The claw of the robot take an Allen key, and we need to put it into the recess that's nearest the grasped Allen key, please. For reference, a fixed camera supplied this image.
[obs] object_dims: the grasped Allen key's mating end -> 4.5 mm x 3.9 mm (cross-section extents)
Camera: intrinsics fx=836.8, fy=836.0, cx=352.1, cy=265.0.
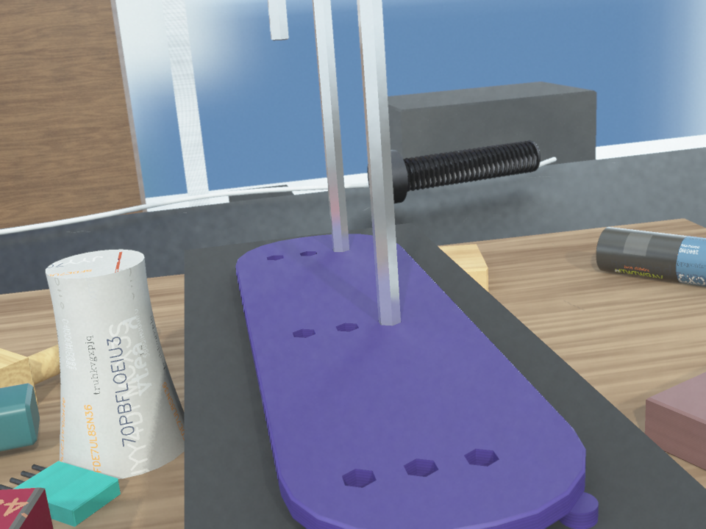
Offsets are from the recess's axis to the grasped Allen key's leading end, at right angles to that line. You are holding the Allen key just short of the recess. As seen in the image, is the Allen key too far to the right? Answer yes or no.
No
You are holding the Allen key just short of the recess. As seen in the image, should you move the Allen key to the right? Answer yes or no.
Yes
